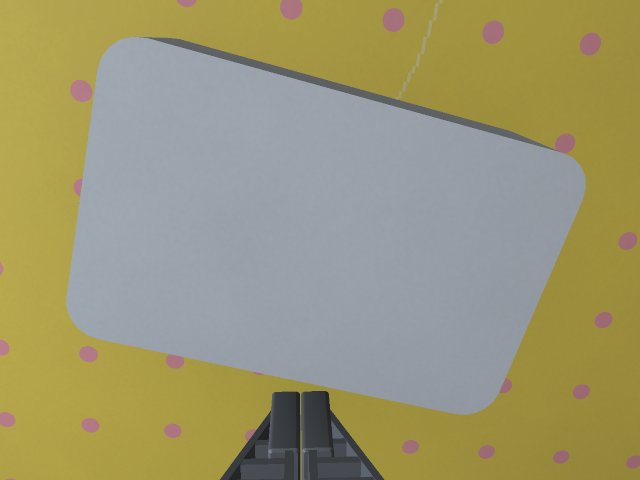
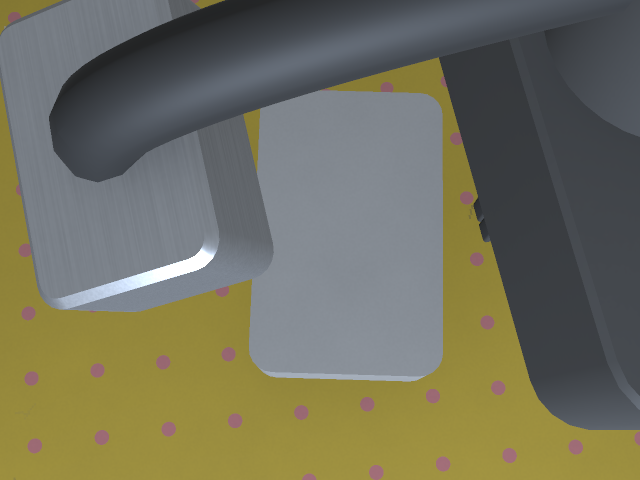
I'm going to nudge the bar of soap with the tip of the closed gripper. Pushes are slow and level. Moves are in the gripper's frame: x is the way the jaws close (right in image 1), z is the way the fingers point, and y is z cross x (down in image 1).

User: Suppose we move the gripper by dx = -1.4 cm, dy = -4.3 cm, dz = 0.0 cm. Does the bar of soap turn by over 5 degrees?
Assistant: Yes

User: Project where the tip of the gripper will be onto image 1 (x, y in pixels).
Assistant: (229, 240)

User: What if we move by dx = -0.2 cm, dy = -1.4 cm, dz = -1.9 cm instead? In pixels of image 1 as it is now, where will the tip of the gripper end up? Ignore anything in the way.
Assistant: (291, 423)

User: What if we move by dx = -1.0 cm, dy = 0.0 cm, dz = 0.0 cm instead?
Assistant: (256, 420)
